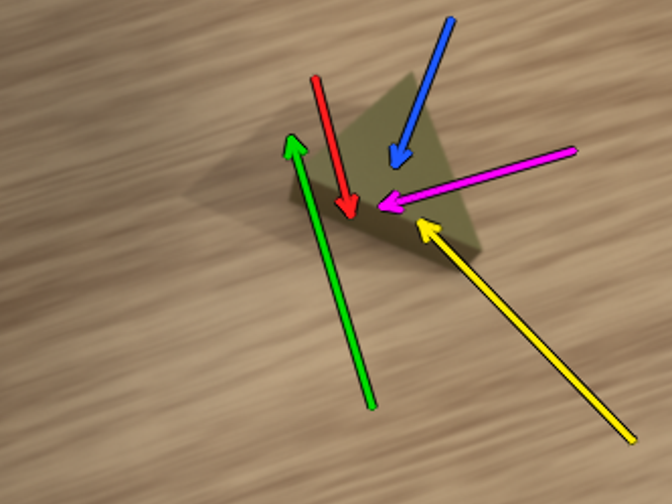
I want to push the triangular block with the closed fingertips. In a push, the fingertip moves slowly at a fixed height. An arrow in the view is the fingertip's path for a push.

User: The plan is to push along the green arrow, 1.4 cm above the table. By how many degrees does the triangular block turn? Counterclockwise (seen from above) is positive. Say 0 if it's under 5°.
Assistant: -35
